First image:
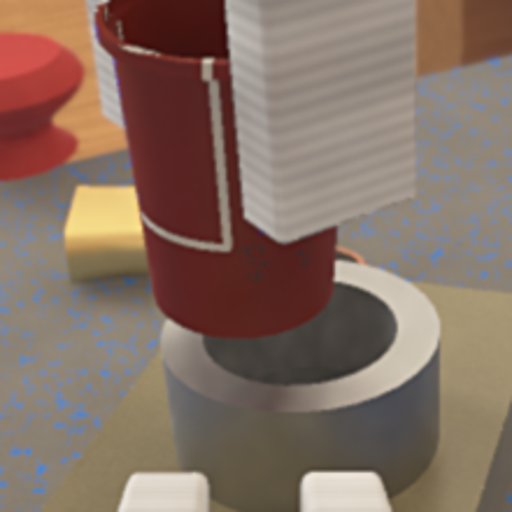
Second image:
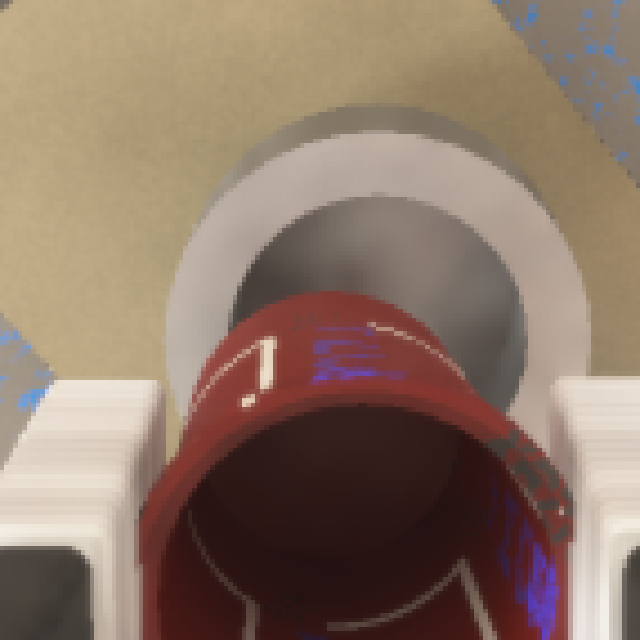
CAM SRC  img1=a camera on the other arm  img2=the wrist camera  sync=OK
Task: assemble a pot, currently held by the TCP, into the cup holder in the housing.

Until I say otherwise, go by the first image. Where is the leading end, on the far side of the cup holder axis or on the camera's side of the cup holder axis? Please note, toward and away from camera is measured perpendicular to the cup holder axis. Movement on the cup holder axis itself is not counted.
far side

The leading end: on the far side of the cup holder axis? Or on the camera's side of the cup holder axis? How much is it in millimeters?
1.0 mm to the far side

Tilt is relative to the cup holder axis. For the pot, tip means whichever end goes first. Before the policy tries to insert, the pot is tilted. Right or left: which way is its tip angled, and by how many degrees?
Left, 2 degrees

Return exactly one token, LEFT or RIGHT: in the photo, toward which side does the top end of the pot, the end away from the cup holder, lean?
RIGHT

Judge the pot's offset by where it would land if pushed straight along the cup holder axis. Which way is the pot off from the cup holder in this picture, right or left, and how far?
Left, 7.4 mm

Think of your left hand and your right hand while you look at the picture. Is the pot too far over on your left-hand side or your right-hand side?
It's too far over on the left-hand side.

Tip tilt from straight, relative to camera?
3° away from the camera.
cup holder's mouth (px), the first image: (299, 328)
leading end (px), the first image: (243, 285)
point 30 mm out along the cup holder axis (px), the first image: (286, 134)
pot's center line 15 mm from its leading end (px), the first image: (238, 191)
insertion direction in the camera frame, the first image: [0.06, 0.84, 0.54]
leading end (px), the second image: (329, 428)
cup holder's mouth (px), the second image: (378, 342)
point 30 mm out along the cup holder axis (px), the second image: (382, 444)
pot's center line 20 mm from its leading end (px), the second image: (342, 505)
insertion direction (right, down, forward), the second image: [-0.02, -0.17, 0.99]
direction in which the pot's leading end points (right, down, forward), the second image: [-0.09, -0.16, 0.98]
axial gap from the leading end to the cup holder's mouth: 7.3 mm
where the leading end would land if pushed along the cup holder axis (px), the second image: (330, 404)
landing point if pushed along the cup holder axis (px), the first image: (247, 329)

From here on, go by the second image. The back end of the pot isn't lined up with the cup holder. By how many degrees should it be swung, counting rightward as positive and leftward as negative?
-4°

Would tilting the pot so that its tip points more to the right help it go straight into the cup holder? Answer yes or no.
yes
